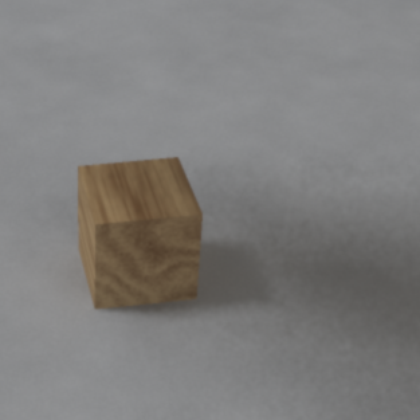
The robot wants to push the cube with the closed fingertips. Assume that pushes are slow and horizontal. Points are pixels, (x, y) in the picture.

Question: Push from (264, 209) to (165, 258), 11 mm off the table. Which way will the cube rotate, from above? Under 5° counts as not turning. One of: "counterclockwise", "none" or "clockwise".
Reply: clockwise
